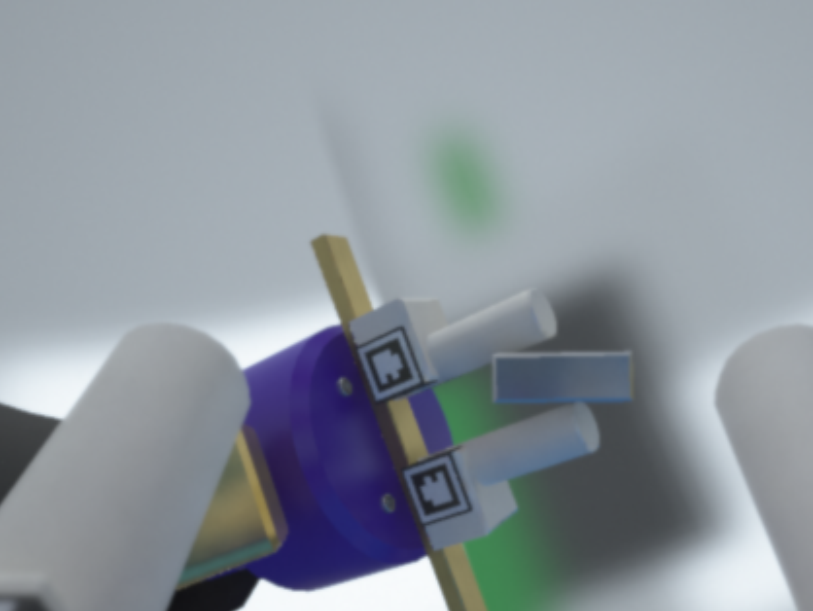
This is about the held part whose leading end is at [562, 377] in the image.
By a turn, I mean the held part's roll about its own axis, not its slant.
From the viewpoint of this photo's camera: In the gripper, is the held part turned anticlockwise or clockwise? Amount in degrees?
20 degrees clockwise
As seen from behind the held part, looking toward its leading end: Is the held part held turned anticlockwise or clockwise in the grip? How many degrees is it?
20 degrees anticlockwise
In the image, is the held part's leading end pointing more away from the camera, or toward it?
Toward
